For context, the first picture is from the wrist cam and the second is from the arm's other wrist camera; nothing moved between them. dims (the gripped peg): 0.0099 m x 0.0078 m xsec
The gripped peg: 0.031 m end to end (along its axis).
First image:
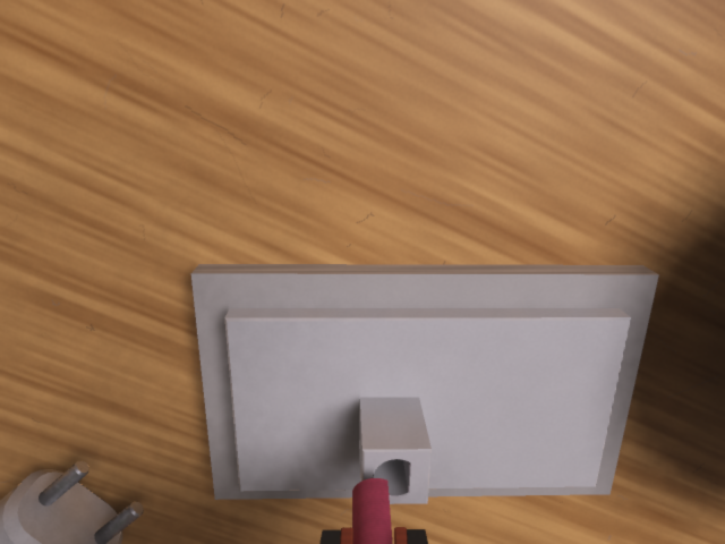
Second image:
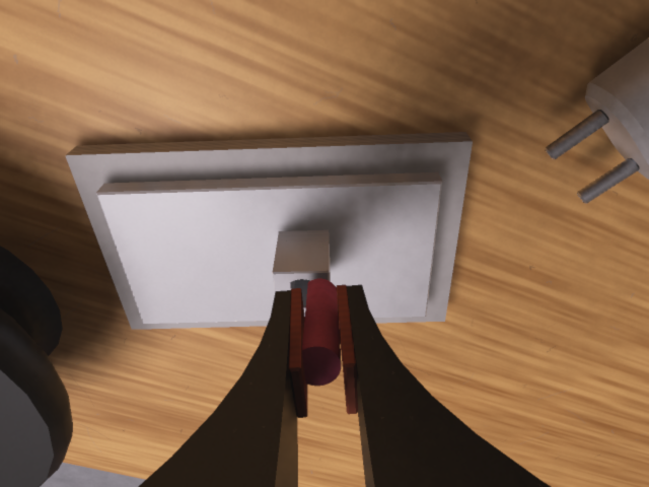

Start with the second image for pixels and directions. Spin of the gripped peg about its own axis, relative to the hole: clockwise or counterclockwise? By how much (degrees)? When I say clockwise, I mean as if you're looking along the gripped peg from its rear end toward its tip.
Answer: Counterclockwise, 2 degrees

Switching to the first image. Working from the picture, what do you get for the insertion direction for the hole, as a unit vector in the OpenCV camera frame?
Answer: [-0.03, -0.34, 0.94]

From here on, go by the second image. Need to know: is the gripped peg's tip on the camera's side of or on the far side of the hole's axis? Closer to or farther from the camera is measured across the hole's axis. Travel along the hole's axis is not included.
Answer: Camera's side

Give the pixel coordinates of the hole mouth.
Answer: (302, 294)

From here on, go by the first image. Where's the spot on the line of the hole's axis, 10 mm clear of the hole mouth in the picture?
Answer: (400, 513)

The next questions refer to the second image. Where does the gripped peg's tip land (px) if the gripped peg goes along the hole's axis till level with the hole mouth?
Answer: (319, 289)

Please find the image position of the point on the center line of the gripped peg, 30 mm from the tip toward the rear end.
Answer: (317, 364)

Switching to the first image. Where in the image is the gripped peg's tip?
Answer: (374, 492)

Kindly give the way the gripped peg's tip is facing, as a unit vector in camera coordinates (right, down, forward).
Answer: [-0.03, -0.53, 0.85]

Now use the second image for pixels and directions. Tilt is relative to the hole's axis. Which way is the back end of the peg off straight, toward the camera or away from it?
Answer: Toward the camera, by 12°.

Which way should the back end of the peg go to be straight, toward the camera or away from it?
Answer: Away from the camera, by 12°.

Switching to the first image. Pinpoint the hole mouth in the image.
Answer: (396, 478)

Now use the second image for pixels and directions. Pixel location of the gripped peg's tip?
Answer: (319, 295)

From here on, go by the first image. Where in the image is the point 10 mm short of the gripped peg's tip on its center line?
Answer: (377, 536)

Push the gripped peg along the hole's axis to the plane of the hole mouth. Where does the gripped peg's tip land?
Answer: (374, 484)

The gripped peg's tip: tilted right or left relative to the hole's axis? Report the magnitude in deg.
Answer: Right, 1 degree

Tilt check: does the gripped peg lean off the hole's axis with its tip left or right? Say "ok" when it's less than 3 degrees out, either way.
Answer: ok
